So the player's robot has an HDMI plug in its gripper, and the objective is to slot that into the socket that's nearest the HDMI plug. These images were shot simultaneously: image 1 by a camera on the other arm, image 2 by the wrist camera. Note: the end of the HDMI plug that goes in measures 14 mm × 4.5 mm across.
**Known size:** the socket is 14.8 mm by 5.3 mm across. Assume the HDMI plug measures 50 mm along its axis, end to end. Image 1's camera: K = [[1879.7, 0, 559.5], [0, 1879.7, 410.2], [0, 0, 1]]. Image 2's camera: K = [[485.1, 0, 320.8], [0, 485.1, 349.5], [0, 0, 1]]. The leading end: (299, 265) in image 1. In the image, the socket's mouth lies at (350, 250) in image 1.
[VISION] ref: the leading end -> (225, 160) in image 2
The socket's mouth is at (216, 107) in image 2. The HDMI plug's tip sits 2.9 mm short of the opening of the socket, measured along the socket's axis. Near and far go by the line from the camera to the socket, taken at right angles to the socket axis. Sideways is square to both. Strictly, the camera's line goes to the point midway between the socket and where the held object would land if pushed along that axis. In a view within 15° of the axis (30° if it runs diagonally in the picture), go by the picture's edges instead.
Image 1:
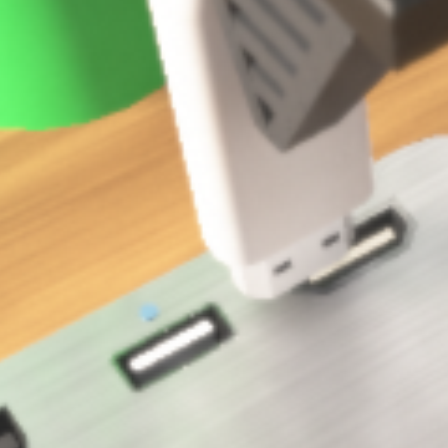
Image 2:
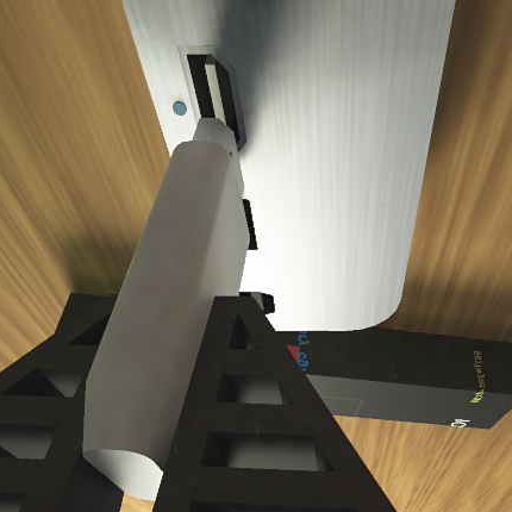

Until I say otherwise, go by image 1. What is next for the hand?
Swing the HDMI plug's tail end 2.0 degrees nearer to the camera, pivoting on its leading end. Shift the HDMI plug 5.8 mm to the right and 3.5 mm further from the camera. Then slide it straight in.

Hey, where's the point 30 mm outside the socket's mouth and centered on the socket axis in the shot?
(332, 67)

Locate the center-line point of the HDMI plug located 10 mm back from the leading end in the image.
(289, 206)

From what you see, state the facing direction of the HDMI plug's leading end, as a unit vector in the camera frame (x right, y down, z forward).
[-0.01, 0.56, 0.83]

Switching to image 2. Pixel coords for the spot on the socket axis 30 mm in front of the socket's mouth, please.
(179, 256)

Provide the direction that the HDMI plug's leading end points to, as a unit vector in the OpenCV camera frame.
[0.06, -0.83, 0.55]

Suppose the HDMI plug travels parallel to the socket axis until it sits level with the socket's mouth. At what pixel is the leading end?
(227, 149)

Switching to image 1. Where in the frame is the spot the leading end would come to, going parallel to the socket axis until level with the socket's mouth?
(301, 281)

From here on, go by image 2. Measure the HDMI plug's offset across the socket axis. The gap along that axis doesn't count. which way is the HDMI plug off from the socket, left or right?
right

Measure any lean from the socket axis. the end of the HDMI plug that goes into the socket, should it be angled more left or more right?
left

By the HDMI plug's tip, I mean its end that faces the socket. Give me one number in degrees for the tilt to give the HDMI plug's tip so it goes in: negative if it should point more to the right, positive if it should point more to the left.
+2.1°
